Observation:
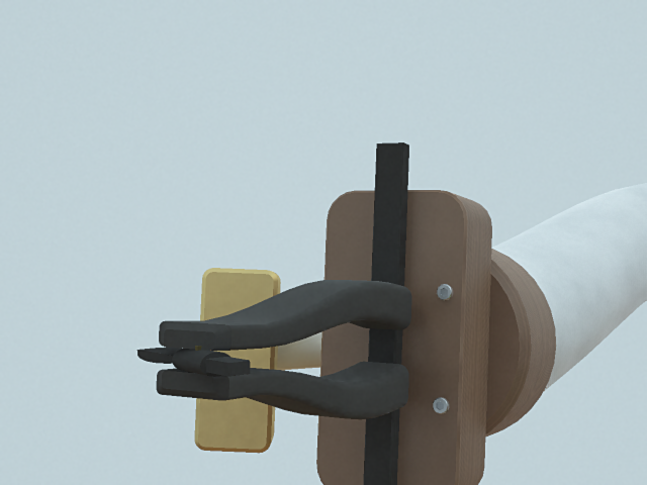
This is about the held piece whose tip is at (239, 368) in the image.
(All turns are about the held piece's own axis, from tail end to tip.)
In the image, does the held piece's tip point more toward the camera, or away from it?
toward
